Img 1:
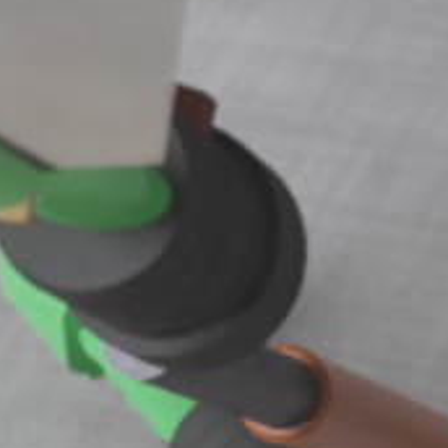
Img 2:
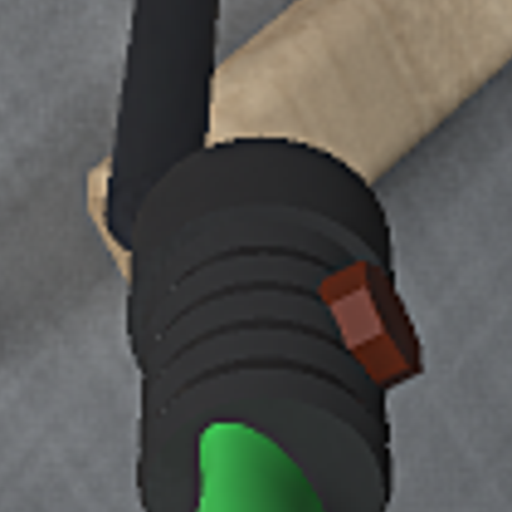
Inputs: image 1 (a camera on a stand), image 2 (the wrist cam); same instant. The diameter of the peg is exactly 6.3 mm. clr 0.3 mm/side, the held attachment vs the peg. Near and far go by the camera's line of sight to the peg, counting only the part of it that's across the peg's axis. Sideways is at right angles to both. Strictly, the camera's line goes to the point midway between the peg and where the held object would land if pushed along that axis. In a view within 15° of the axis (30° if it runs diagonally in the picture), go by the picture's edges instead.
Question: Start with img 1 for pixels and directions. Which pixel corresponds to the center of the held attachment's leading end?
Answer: [194, 256]
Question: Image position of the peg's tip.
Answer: [140, 335]
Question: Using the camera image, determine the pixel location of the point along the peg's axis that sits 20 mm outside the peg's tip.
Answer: [44, 296]
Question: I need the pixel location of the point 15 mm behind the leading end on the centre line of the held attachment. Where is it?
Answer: [133, 216]
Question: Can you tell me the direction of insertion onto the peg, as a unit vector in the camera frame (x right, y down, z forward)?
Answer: [0.28, 0.13, 0.95]
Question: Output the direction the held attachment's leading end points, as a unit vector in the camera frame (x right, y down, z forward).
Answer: [0.25, 0.16, 0.95]
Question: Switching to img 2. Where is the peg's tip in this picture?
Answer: [152, 215]
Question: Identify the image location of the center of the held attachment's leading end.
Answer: [261, 248]
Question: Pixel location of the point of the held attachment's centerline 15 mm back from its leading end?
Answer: [263, 389]
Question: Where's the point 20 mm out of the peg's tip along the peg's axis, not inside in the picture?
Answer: [130, 399]
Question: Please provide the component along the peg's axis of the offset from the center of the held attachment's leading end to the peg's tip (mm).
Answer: 3.2
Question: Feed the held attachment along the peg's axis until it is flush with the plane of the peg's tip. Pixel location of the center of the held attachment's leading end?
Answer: [262, 221]
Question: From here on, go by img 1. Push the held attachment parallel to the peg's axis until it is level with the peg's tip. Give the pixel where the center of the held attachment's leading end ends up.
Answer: [208, 263]
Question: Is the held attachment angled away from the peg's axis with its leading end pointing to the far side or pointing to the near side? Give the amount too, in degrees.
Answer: 1° to the far side
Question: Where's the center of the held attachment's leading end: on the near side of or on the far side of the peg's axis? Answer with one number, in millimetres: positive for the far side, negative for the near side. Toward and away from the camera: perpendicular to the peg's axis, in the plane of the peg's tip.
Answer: -2.4
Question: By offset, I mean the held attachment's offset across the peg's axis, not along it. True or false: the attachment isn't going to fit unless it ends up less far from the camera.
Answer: False
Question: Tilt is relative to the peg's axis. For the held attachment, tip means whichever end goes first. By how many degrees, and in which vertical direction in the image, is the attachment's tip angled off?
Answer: 2° down
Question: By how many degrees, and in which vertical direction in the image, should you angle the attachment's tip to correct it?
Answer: 2° up
